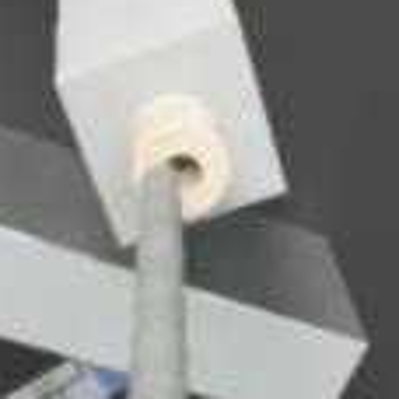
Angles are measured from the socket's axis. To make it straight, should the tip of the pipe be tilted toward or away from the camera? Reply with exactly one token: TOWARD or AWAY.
TOWARD

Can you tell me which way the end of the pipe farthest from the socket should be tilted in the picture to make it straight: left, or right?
Right

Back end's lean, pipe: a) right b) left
b

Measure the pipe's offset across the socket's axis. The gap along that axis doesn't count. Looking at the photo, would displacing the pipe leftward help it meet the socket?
No

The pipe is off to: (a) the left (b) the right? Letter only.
a

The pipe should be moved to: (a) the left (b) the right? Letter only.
b
